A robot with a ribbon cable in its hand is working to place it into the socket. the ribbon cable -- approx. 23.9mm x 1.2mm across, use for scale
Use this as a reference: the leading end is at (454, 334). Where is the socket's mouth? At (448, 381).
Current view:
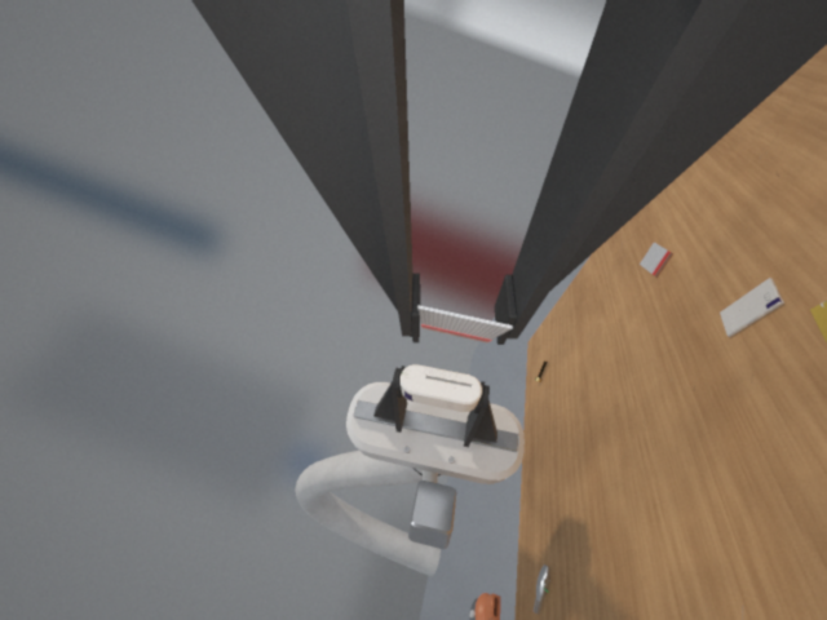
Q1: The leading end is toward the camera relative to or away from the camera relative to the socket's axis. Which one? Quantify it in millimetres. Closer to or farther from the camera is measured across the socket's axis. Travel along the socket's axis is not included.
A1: toward, 7.1 mm
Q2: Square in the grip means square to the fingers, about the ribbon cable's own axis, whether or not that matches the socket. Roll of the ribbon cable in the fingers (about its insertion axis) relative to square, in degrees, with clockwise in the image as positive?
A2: 12°
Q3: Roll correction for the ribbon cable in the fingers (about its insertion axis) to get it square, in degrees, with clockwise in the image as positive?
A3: -12°
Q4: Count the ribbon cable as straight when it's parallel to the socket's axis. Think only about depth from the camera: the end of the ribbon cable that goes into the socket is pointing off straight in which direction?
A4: Away from the camera
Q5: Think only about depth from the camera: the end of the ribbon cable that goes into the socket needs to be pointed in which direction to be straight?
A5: Toward the camera
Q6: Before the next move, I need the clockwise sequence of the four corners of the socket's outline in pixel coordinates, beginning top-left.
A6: (426, 375), (472, 384), (471, 387), (425, 378)
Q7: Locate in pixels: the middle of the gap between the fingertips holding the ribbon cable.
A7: (457, 324)
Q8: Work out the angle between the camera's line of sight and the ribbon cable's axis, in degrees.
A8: 7°
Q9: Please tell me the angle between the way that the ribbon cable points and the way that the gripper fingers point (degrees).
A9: 19°
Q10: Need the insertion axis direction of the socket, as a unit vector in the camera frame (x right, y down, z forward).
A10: [0.01, 0.50, 0.86]
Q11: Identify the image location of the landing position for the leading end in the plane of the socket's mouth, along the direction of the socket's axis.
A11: (443, 393)
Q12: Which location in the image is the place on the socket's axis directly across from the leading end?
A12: (462, 317)
